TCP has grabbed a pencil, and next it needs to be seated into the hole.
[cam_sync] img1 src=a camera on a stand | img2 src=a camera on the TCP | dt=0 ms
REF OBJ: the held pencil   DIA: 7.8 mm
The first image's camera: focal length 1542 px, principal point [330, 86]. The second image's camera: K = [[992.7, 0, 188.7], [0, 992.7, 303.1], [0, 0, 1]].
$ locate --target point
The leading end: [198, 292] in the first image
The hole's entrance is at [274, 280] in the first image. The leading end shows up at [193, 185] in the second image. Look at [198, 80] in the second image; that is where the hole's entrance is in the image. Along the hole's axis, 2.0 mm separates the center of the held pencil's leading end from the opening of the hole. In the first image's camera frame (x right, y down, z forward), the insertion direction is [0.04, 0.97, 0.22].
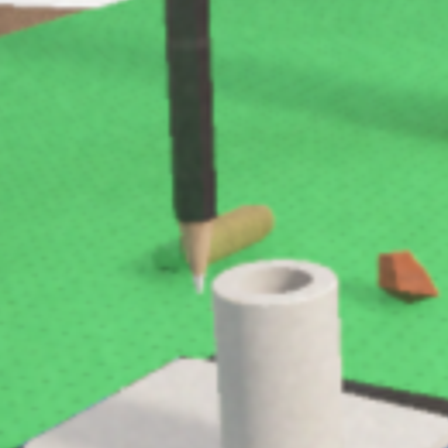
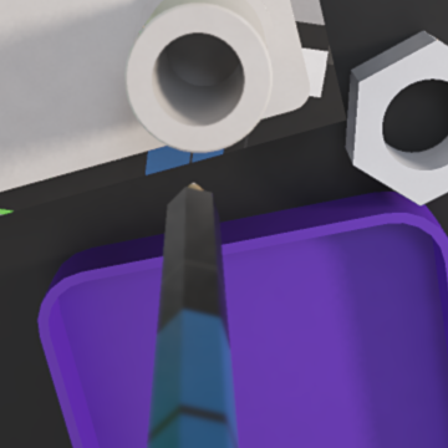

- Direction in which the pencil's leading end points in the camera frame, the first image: [0.02, 0.97, 0.25]
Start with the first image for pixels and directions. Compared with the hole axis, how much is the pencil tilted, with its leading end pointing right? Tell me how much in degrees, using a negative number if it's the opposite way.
-1
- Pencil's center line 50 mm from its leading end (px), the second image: [193, 304]
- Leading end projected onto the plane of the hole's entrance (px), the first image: [199, 302]
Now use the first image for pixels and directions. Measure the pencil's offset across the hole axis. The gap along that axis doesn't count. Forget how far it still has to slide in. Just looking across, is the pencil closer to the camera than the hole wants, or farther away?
closer
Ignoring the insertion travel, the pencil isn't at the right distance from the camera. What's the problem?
It's too close to the camera.
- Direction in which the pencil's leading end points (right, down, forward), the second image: [0.00, -0.38, 0.93]
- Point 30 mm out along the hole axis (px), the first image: [265, 123]
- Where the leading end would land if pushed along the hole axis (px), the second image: [193, 182]
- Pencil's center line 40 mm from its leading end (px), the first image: [189, 74]
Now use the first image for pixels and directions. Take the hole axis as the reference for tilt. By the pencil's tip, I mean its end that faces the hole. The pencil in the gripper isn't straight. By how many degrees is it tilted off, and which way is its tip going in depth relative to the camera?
2°, tip away from the camera
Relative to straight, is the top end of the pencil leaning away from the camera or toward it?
It leans 2 degrees toward the camera.
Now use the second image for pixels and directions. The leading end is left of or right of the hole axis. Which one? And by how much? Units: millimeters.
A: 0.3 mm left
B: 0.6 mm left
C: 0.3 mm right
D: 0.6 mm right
B
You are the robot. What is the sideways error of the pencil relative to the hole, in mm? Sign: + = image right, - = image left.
-0.6 mm
